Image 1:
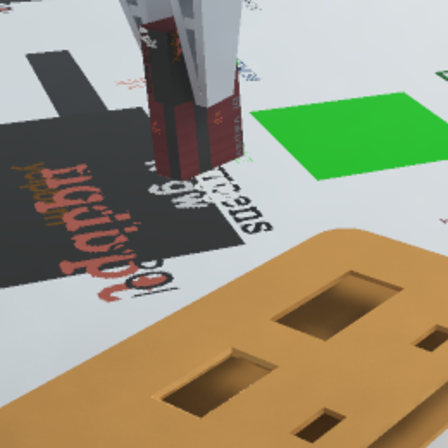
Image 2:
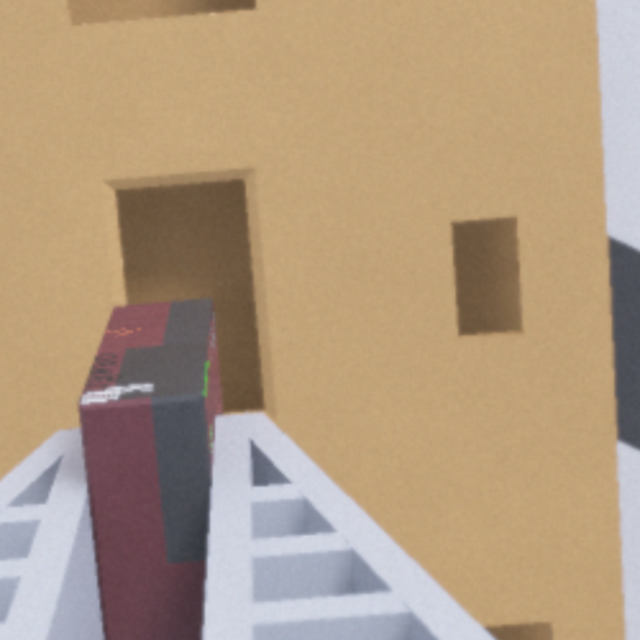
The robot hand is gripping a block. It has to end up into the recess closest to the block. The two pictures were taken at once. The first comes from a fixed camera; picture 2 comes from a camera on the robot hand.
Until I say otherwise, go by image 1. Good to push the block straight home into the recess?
Yes. It's lined up and straight, so slide it straight in.
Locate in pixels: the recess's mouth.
(216, 381)
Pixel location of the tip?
(201, 165)
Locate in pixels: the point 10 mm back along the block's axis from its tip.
(197, 125)
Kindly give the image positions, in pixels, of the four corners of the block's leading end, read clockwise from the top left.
(156, 174), (219, 148), (244, 156), (181, 183)
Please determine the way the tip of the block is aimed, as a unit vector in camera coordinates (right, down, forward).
[-0.03, 0.86, 0.51]
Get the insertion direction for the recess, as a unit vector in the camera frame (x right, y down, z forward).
[-0.03, 0.86, 0.51]
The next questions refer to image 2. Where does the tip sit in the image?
(175, 422)
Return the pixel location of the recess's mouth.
(190, 303)
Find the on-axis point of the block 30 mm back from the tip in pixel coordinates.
(159, 529)
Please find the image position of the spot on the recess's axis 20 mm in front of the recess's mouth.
(184, 338)
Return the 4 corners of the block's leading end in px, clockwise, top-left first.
(114, 305), (212, 296), (234, 536), (139, 544)
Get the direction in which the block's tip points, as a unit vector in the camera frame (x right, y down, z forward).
[0.01, -0.21, 0.98]
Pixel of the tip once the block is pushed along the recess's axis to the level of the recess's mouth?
(196, 293)
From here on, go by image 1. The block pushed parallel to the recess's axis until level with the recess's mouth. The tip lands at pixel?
(221, 380)
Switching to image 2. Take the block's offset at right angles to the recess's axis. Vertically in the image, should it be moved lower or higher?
Lower
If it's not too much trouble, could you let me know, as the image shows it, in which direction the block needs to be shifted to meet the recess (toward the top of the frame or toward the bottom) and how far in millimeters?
Toward the bottom of the frame, 1.3 mm
